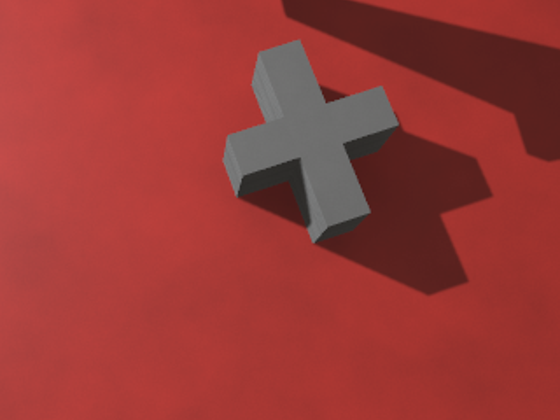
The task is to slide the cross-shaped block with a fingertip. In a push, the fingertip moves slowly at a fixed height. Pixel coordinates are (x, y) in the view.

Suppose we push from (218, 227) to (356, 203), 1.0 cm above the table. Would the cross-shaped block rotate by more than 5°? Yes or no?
Yes
